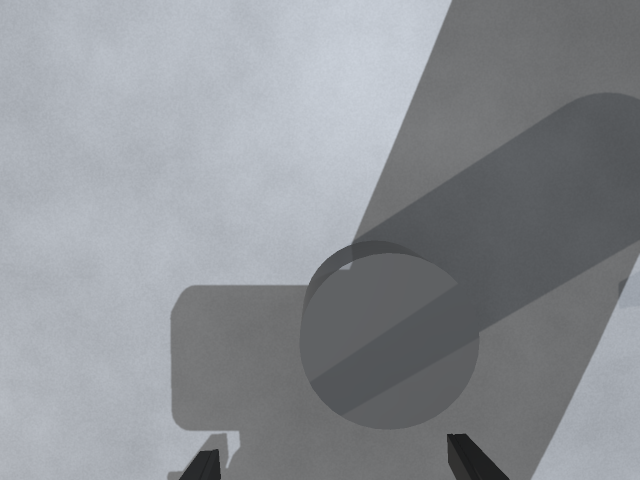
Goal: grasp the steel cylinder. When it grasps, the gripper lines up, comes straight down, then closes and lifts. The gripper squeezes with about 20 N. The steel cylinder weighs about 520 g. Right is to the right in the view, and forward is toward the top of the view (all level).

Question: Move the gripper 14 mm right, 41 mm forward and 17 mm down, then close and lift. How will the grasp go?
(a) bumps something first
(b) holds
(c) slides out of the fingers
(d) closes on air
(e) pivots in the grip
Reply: b
